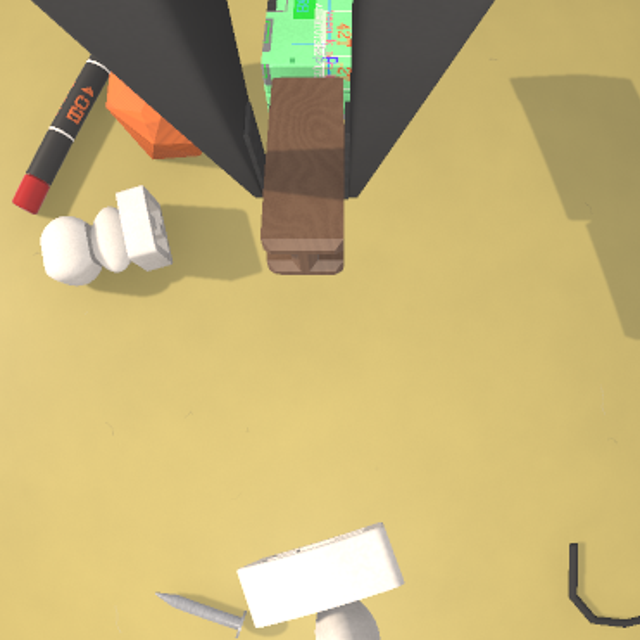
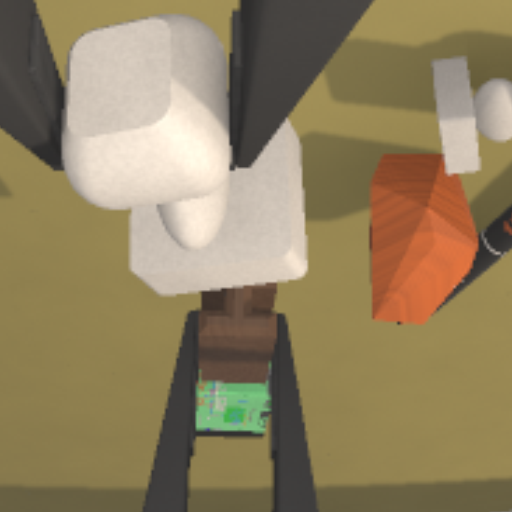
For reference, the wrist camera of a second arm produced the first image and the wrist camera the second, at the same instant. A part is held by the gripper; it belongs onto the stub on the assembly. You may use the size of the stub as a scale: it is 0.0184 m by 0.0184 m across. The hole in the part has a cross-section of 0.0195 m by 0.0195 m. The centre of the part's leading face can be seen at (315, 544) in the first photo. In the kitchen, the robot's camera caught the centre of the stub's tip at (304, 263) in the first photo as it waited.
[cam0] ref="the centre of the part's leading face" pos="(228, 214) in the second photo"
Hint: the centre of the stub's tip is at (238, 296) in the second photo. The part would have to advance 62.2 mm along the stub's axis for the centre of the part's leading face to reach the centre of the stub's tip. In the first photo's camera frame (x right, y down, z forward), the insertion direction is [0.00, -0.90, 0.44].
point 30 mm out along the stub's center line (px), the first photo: (301, 392)
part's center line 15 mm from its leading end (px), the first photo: (340, 614)
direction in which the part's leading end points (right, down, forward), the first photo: [-0.32, -0.84, 0.44]
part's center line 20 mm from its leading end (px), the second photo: (190, 166)
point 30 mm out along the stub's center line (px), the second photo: (243, 249)
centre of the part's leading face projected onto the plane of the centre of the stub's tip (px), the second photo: (222, 322)
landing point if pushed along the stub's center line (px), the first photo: (318, 251)
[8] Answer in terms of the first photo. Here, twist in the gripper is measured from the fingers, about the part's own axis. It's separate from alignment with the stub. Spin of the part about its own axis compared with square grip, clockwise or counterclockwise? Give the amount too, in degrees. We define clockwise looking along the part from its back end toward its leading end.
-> 0 deg
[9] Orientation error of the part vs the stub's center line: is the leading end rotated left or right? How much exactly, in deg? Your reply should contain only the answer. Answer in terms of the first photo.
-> 18 deg left
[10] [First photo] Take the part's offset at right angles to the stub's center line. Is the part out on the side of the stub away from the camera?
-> No
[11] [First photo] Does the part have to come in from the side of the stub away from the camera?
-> No
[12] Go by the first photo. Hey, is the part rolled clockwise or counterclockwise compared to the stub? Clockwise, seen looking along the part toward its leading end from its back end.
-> counterclockwise
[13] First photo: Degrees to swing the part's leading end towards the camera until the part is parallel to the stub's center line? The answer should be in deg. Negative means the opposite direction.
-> 2
